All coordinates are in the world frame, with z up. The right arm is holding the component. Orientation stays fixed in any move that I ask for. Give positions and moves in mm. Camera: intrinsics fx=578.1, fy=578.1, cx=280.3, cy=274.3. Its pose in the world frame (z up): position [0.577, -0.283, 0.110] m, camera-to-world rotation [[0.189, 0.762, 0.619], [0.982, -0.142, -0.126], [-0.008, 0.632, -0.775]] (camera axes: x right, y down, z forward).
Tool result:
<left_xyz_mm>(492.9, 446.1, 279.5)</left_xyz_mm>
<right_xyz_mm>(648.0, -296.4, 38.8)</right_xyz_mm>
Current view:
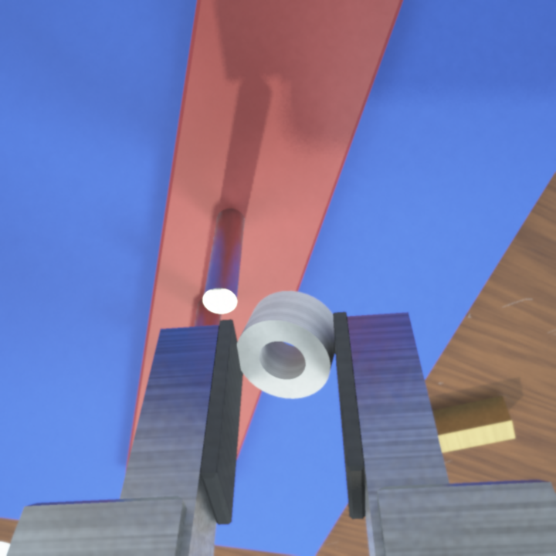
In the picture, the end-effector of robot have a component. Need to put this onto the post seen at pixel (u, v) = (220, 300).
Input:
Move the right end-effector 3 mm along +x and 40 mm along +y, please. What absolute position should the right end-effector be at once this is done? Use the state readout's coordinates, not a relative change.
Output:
(651.0, -256.4, 38.8)
